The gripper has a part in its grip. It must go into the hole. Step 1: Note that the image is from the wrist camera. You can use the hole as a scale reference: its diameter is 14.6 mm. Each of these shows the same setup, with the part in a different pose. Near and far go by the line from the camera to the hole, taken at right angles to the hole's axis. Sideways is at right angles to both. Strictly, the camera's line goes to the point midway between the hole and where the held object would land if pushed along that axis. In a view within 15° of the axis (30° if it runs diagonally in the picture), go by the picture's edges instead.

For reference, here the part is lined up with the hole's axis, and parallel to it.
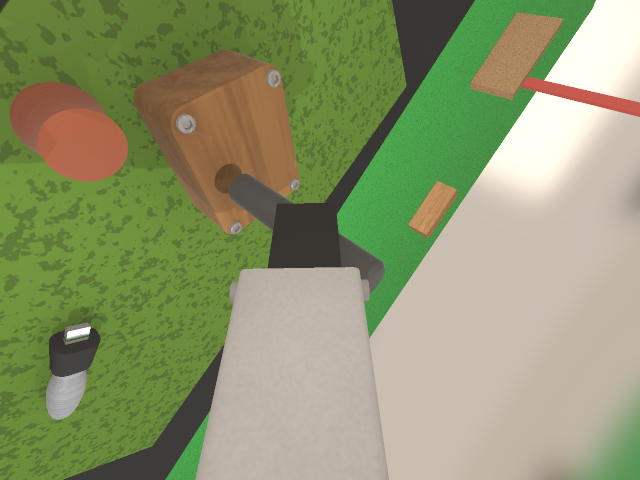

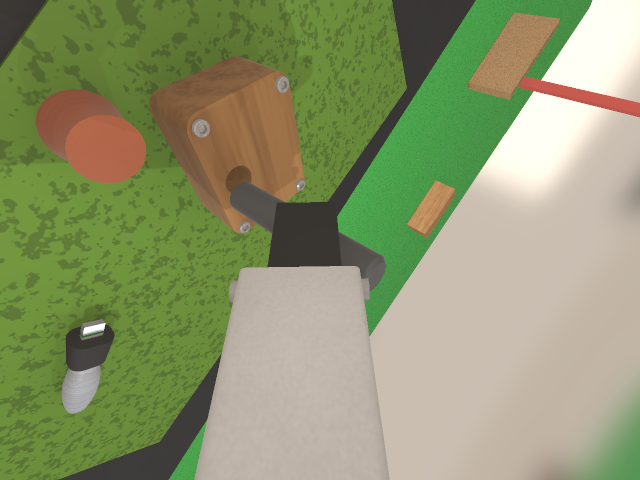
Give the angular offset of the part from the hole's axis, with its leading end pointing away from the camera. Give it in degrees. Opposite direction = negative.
4.1
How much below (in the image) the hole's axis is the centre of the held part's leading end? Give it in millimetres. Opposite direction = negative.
5.1
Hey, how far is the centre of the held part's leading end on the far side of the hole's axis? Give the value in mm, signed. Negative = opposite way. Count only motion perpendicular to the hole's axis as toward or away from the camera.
-2.9
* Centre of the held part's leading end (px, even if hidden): [241, 195]
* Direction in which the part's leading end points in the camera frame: [-0.73, -0.43, 0.53]

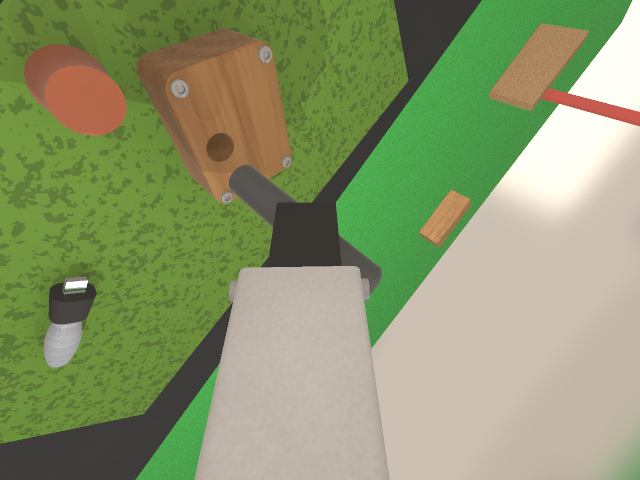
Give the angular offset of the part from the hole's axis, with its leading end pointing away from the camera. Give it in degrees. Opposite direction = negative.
-5.4
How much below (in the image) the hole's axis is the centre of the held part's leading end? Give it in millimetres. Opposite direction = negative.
5.2
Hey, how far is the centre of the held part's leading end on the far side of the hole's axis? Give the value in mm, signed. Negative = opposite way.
-3.1
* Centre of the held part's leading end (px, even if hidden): [240, 177]
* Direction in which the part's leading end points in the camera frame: [-0.70, -0.58, 0.42]

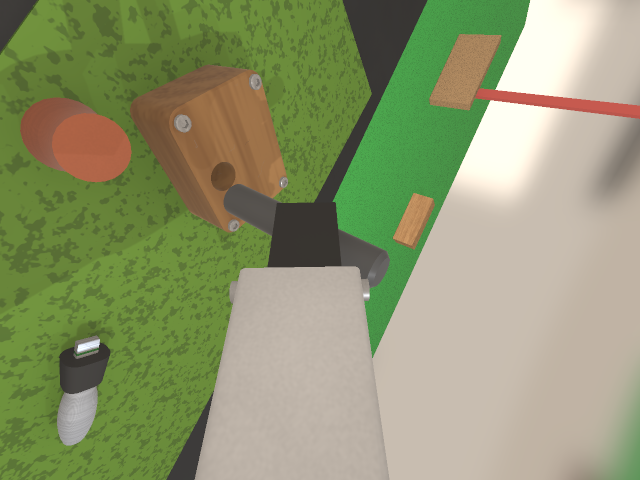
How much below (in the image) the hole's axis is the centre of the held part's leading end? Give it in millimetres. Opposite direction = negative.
7.3
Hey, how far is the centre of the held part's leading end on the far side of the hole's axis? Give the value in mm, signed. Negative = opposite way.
-6.6
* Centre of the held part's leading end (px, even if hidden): [234, 197]
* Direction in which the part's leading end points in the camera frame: [-0.79, -0.39, 0.47]

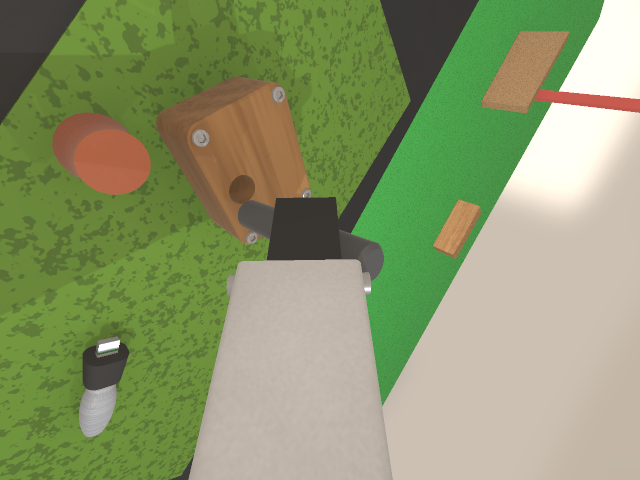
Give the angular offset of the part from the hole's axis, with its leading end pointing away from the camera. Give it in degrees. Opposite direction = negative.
7.9
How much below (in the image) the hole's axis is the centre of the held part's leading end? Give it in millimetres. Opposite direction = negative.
8.5
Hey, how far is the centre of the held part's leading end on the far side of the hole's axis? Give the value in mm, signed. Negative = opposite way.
3.0
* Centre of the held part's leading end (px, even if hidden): [249, 213]
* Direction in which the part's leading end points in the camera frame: [-0.68, -0.27, 0.68]

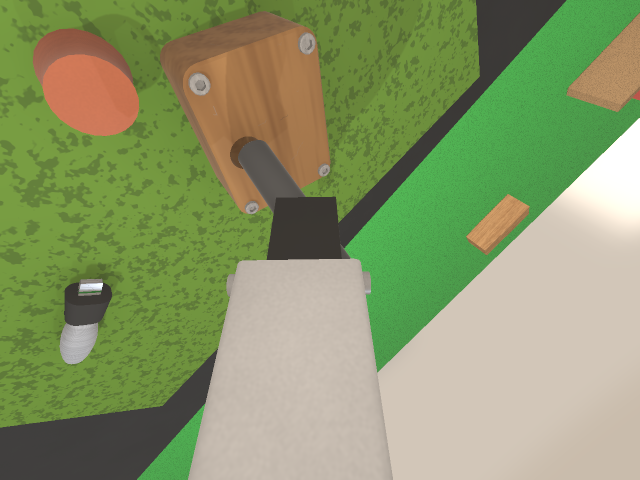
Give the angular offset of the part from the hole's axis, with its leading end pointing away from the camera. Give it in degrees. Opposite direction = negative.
-15.3
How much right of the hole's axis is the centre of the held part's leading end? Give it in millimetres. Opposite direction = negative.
2.1
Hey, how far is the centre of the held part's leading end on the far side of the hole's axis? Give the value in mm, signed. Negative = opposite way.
-0.7
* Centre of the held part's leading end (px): [251, 151]
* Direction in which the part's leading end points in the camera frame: [-0.55, -0.77, 0.33]

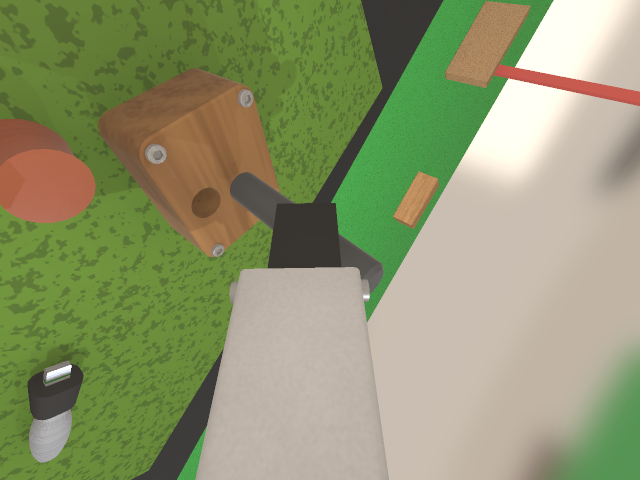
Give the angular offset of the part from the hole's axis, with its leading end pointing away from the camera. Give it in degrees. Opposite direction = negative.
2.8
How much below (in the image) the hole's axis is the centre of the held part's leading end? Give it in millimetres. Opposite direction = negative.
-14.9
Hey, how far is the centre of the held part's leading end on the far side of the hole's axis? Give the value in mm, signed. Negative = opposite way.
3.9
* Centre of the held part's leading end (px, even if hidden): [241, 185]
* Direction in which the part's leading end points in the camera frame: [-0.71, -0.52, 0.48]

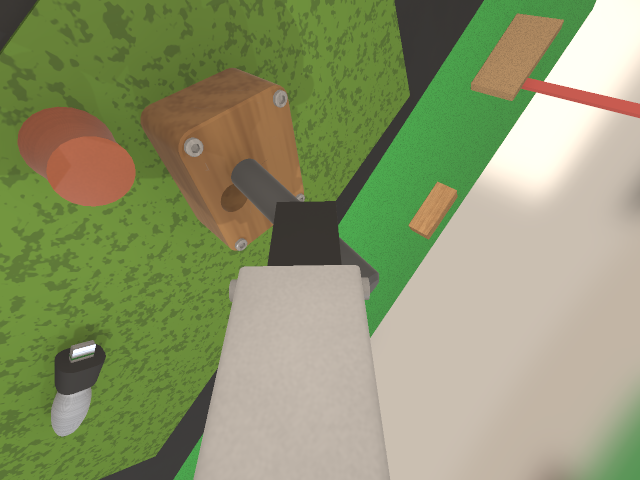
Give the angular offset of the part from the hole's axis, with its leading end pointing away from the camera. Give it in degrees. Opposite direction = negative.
-4.3
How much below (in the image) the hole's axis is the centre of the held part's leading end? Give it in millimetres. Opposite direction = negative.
-11.8
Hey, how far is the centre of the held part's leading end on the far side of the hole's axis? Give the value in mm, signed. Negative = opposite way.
-7.2
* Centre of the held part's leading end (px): [243, 171]
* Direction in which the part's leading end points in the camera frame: [-0.66, -0.63, 0.40]
